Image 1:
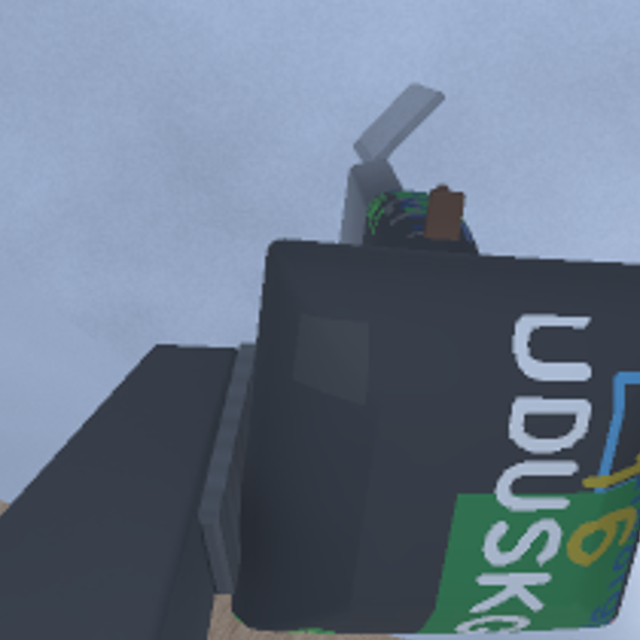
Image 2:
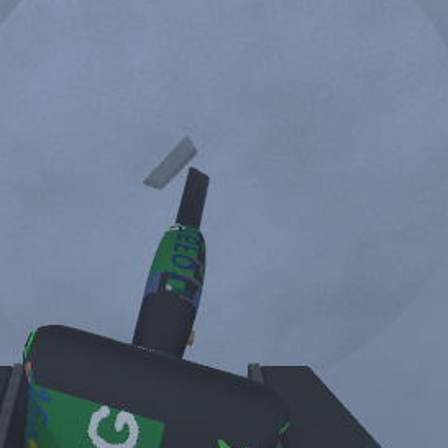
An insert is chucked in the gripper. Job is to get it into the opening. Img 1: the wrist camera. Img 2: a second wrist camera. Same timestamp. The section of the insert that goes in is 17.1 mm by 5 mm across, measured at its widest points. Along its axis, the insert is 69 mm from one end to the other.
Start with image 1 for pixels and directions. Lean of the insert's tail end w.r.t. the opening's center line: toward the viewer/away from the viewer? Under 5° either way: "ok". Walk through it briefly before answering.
Leading end at (360, 216)
50 mm back along its center line: (435, 398)
If it were straight, that would be at (322, 497)
The difference has a component of 92.9 px toward the viewer
At about 7.43 px/mm, that's 92.9 / 7.43 = 12.5 mm
Its tail end leans asin(12.5 / 50) = 14° that way, so its leading end points away from the viewer
Answer: toward
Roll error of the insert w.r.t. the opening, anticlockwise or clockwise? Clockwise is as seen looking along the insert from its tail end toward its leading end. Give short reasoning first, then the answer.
Across its leading end, its midline runs from (342, 214) to (378, 217)
Matched to the opening, that would run from (346, 206) to (374, 226)
So it's rolled about 30° anticlockwise
Answer: anticlockwise
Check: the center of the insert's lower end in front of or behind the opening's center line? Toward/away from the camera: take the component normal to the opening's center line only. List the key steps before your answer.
Image 1: leading end at (360, 216), opening at (395, 125)
Image 2: leading end at (192, 197), opening at (171, 165)
Let g be the gap along the axis, d the offset away from image 1's camera, and s the offset to the right in image 1
s ≈ -3.3 mm
In image 1 it looks 12.5 mm out along the axis: 0.48 g + 0.88 d + 0.02 s = 12.5
In image 2 it looks 7.8 mm out along the axis: 0.37 g - 0.89 d - 0.27 s = 7.8
Solving: g = 22.9 mm, d = 1.8 mm
Answer: behind
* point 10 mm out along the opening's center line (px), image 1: (391, 158)
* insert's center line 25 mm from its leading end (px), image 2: (174, 274)
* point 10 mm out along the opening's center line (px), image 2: (173, 180)
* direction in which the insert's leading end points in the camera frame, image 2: [0.22, -0.56, 0.80]
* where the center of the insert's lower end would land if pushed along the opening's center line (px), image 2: (185, 160)
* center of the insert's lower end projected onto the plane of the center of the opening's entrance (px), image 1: (372, 132)
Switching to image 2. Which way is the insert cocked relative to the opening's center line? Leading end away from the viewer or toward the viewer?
toward
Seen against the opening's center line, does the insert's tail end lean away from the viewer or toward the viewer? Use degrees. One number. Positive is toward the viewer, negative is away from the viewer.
-11
